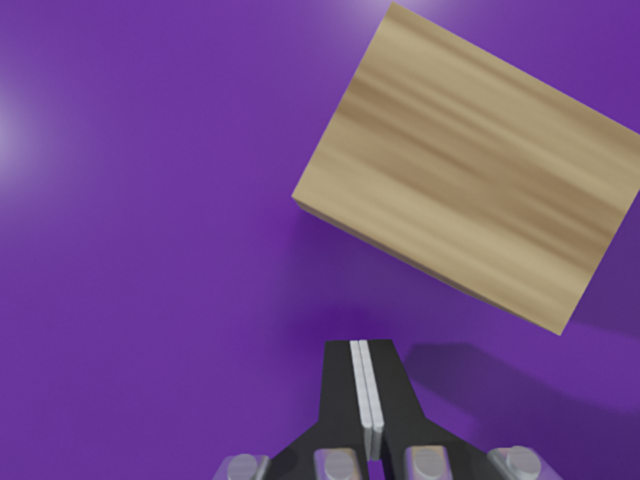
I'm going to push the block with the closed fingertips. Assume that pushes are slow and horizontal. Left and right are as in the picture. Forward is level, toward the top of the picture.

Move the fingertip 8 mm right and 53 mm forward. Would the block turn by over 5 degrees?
Yes.

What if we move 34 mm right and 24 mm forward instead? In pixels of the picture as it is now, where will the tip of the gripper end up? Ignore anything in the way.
(494, 258)
